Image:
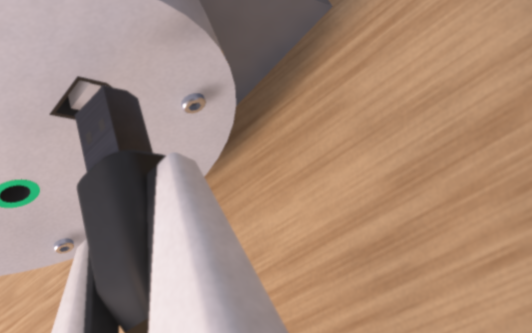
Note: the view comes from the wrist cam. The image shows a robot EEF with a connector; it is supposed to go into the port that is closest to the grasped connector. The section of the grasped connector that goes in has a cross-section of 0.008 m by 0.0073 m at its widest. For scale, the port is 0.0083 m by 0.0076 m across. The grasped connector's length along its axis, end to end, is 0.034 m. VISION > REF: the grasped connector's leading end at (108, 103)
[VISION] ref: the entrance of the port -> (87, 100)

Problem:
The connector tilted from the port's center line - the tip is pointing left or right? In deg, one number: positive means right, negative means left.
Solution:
+2
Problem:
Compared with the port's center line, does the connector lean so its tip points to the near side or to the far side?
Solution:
Near side
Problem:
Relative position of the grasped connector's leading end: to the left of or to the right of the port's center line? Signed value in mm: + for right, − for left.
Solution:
+3
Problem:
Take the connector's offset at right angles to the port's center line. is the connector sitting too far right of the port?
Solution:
yes
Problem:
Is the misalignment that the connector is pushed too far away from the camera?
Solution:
No
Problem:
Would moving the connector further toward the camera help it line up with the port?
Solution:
No
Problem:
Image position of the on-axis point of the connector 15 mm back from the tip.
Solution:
(129, 191)
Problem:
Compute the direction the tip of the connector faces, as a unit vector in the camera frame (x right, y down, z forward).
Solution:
[-0.22, -0.80, 0.56]
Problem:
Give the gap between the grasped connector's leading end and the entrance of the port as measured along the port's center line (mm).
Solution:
7
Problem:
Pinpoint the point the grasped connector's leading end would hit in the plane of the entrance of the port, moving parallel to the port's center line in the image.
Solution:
(99, 71)
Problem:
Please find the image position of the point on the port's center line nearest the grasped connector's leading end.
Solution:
(95, 132)
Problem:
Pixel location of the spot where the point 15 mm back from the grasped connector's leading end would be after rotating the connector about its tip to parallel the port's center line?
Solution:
(131, 185)
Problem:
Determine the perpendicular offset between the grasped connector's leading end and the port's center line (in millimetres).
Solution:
7
